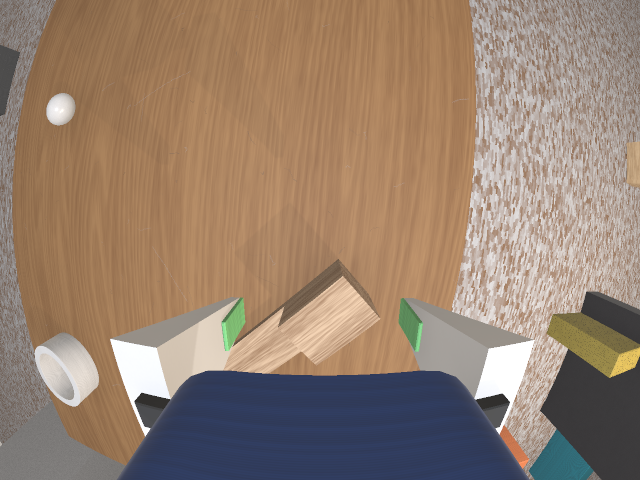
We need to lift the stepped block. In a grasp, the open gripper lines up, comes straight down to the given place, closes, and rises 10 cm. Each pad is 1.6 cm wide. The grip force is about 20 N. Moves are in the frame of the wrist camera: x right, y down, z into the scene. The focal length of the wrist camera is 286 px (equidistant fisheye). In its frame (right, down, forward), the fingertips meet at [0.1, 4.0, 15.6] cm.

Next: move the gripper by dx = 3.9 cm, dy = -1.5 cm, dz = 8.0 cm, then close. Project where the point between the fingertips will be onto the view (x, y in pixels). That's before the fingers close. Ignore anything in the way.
[368, 270]

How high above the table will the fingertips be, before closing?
2.7 cm

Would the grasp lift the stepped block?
No

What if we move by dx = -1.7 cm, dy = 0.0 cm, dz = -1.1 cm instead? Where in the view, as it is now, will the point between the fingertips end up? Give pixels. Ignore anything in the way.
[290, 317]

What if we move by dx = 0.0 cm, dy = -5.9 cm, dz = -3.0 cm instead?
[322, 197]
